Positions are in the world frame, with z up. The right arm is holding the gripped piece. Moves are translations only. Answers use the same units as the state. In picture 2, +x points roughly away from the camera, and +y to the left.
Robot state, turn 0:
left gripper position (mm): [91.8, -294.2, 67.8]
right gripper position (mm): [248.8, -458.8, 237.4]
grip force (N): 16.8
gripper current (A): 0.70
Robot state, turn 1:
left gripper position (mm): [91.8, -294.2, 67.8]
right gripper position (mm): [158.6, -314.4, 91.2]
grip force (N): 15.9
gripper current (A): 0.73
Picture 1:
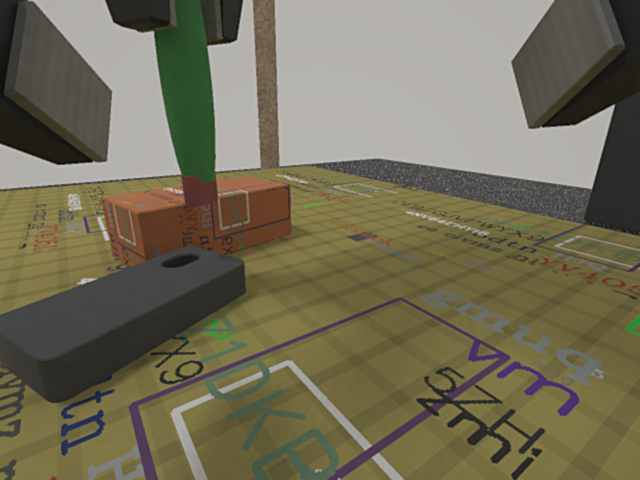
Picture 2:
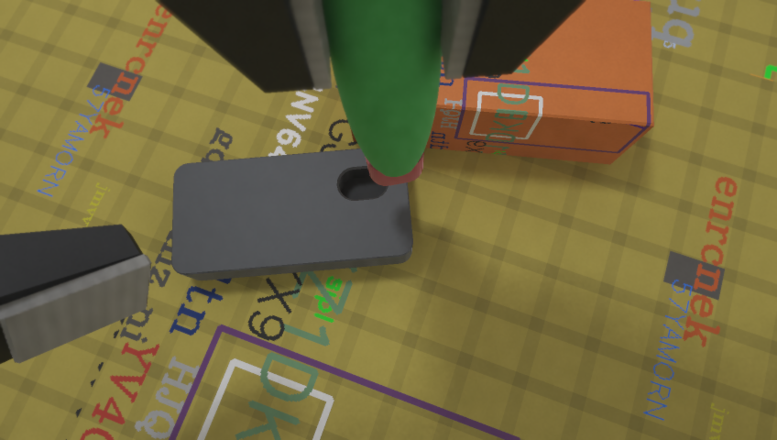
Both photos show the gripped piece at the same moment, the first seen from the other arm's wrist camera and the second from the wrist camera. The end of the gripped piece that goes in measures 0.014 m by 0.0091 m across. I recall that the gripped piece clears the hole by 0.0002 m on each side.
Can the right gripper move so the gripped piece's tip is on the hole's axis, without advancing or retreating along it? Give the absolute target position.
[162.6, -304.5, 91.2]
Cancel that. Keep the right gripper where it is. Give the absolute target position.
[158.6, -314.4, 91.2]
